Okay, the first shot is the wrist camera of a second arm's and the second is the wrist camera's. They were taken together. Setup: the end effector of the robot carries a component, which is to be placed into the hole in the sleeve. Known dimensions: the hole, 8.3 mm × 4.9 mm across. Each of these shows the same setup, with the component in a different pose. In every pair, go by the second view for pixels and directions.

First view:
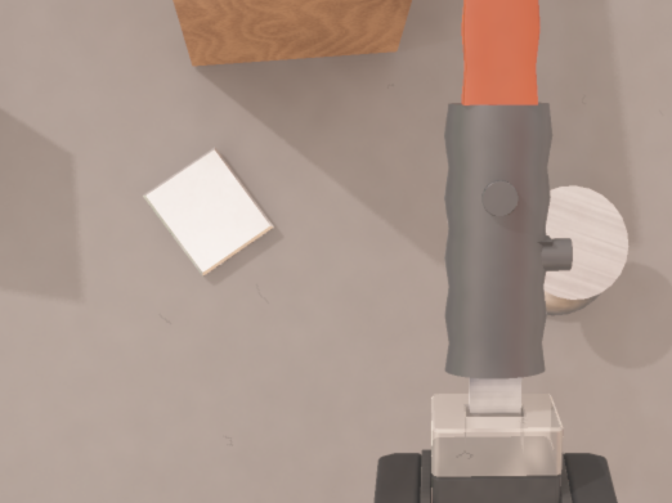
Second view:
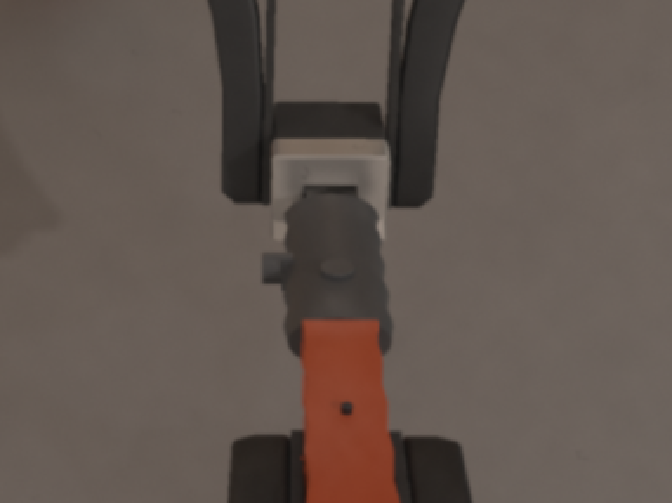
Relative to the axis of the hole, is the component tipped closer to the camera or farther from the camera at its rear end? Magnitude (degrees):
0°

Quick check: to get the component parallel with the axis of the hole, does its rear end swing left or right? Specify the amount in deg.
0°

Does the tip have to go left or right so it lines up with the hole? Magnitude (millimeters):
0 mm
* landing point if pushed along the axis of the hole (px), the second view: (329, 200)
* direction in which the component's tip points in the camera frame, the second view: [0.01, -0.50, 0.86]

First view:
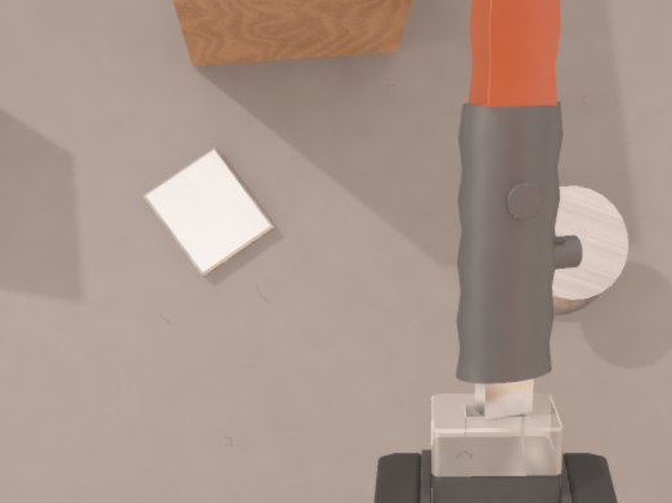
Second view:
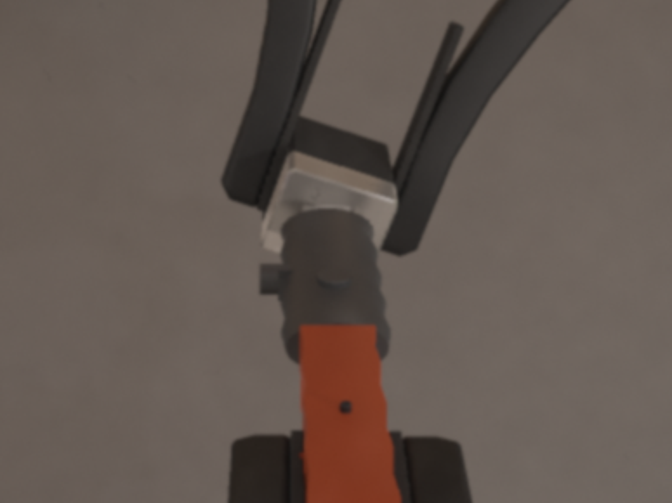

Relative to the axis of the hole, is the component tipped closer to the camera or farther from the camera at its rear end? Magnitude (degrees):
closer, 2°

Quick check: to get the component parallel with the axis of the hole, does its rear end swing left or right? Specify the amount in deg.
left, 1°

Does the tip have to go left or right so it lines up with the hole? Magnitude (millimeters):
0 mm
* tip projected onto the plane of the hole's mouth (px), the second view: (325, 215)
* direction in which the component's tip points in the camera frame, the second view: [0.00, -0.46, 0.89]

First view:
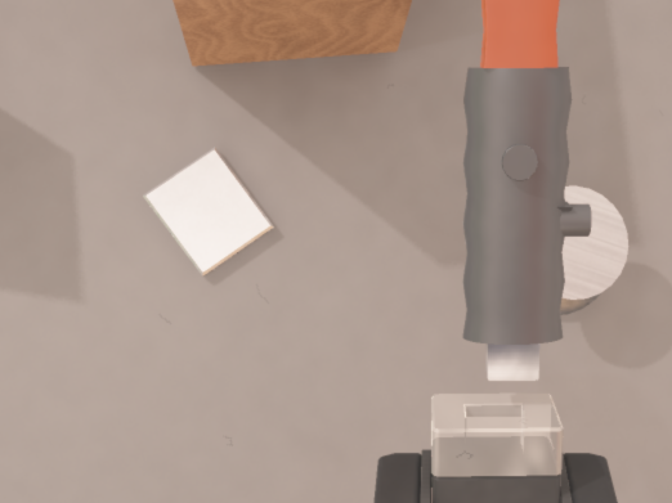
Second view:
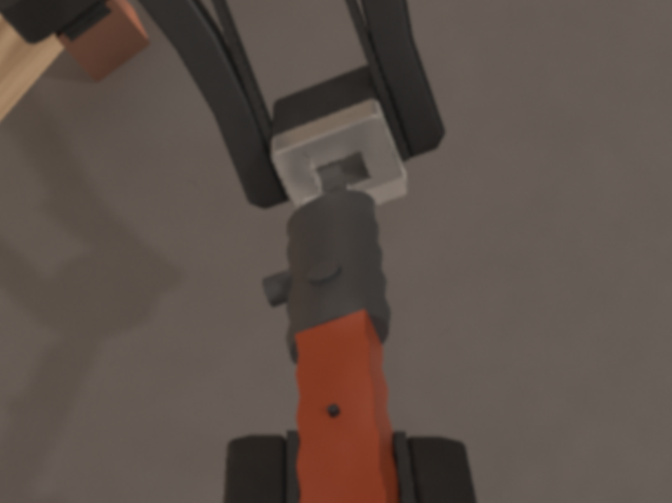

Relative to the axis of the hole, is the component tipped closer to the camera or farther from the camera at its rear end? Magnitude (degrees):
0°

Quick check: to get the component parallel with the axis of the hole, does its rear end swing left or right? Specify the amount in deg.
0°

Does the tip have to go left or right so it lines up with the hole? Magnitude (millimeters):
right, 2 mm
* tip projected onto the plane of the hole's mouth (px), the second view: (328, 188)
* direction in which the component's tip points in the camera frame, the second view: [0.01, -0.50, 0.86]

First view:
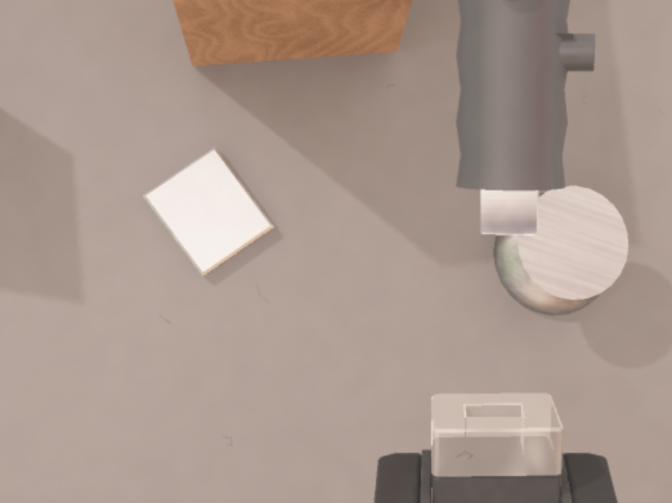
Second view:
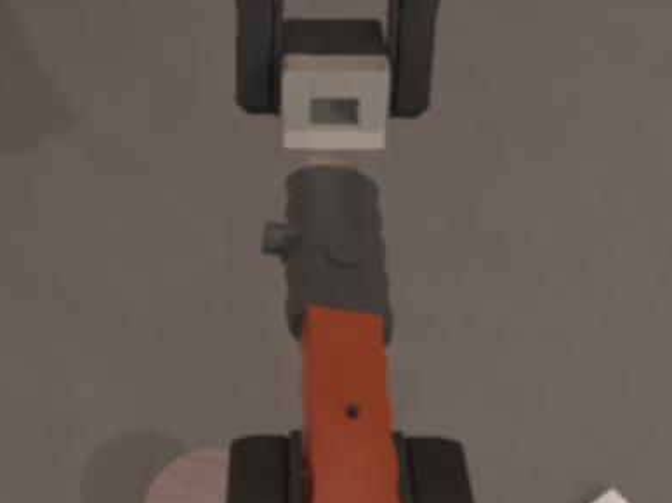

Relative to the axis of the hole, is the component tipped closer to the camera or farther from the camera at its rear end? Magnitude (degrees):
0°

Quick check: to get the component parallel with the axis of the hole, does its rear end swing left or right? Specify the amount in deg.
0°

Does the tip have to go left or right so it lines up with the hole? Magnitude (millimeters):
right, 1 mm
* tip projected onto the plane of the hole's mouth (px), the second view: (327, 95)
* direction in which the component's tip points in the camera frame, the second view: [0.01, -0.58, 0.82]

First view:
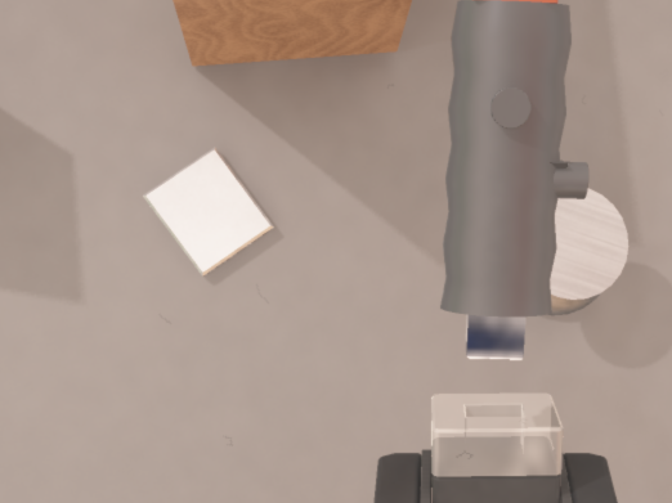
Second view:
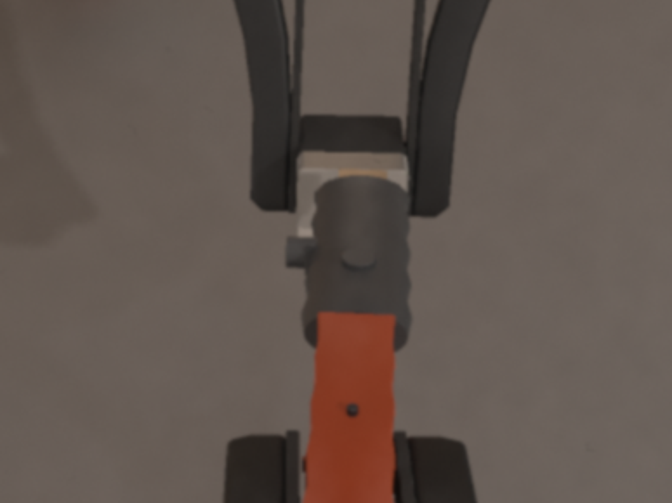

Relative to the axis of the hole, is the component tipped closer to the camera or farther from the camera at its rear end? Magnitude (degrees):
farther, 2°

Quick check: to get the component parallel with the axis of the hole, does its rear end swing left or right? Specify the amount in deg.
right, 3°

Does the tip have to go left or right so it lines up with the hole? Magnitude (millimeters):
left, 2 mm
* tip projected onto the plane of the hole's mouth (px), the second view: (360, 148)
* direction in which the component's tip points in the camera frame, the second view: [0.08, -0.55, 0.83]
